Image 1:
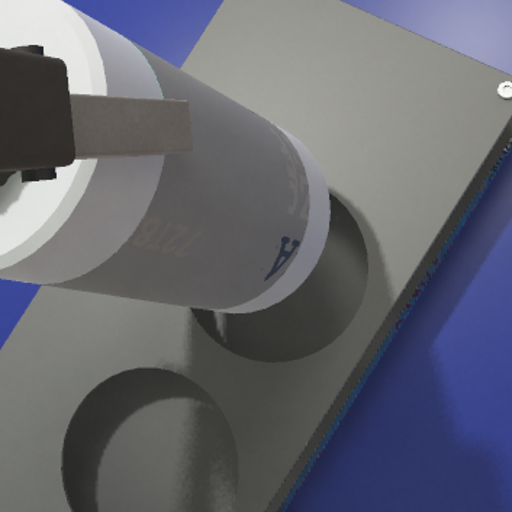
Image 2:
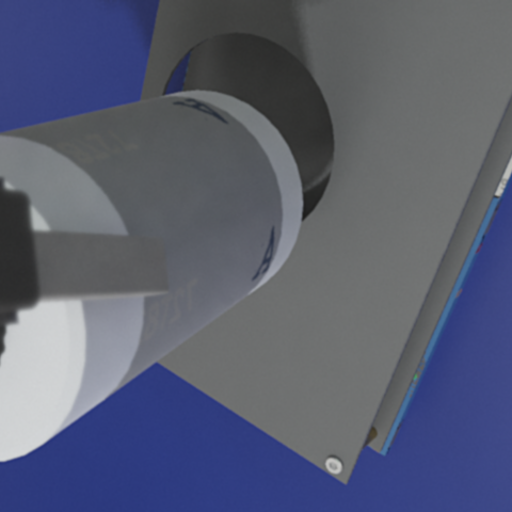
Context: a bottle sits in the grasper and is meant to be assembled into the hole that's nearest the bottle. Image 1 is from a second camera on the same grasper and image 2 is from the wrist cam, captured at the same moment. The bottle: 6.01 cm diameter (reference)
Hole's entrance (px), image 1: (271, 266)
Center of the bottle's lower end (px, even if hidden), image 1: (240, 216)
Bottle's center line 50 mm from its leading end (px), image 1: (155, 186)
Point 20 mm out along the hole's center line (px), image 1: (257, 256)
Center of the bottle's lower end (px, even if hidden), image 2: (202, 197)
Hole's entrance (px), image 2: (240, 139)
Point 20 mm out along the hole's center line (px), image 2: (202, 154)
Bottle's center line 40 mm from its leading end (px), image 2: (137, 226)
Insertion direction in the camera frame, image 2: [0.66, -0.33, 0.67]
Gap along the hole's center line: 29.0 mm
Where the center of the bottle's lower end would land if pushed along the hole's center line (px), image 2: (258, 172)
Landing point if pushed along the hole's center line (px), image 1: (261, 234)
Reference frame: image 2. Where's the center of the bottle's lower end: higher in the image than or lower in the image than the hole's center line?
Lower
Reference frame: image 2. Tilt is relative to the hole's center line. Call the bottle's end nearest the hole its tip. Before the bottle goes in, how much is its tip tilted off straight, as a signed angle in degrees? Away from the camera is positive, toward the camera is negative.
+12°
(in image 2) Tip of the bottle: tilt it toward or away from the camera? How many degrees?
Toward, 12°
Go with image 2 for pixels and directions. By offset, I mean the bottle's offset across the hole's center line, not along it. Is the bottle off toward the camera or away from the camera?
toward the camera
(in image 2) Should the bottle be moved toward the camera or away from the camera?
away from the camera
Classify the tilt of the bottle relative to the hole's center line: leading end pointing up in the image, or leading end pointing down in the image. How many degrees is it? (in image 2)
0°
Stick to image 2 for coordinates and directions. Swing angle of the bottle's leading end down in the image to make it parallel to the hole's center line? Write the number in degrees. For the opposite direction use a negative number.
0
